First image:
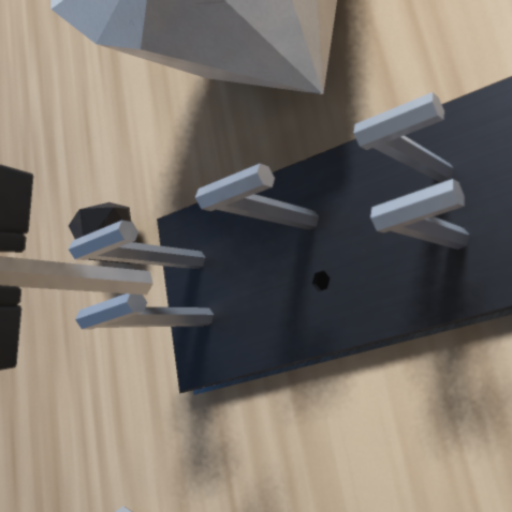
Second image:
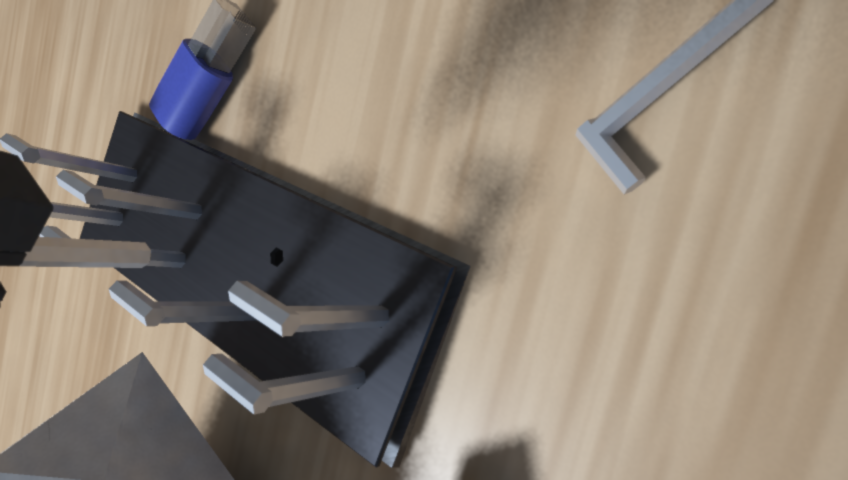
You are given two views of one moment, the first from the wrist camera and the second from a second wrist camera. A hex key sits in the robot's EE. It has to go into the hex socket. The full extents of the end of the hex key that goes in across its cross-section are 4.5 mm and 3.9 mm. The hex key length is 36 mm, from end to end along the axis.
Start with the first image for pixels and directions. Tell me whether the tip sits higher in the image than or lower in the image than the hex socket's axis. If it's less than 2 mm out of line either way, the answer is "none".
lower
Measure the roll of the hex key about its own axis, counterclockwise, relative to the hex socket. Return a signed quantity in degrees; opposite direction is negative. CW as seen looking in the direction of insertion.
-17
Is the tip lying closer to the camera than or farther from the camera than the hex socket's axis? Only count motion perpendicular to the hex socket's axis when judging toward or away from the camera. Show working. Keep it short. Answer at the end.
The first image: tip at (145, 282), hex socket at (321, 281)
The second image: tip at (144, 255), hex socket at (276, 257)
Let g be the gap along the axis, d the offset away from the first image's camera, and s the offset downward in the first image
s ≈ 2.9 mm
In the first image it looks 28.0 mm out along the axis: 0.58 g + 0.82 d - 0.02 s = 28.0
In the second image it looks 22.1 mm out along the axis: 0.72 g - 0.57 d - 0.41 s = 22.1
Solving: g = 38.1 mm, d = 7.3 mm
=> farther
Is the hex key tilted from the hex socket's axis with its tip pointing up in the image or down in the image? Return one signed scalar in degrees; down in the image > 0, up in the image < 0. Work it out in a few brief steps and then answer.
Tip at (145, 282)
20 mm back along its center line: (11, 272)
If it were straight, that would be at (15, 275)
The difference has a component of 2.6 px up in the image
At about 7.53 px/mm, that's 2.6 / 7.53 = 0.3 mm
Its back end leans asin(0.3 / 20) = 1° that way, so its tip points down in the image
=> 1
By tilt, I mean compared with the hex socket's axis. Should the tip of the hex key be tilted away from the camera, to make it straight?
Yes
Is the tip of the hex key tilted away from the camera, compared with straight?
No
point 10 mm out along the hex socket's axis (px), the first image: (292, 278)
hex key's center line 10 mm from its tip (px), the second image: (86, 253)
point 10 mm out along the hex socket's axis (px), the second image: (244, 253)
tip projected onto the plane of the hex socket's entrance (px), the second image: (298, 267)
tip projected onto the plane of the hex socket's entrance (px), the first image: (292, 291)
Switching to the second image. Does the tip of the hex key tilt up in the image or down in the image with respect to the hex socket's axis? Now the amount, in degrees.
2 degrees up
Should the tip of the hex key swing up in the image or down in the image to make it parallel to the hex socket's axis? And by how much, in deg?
2 degrees down
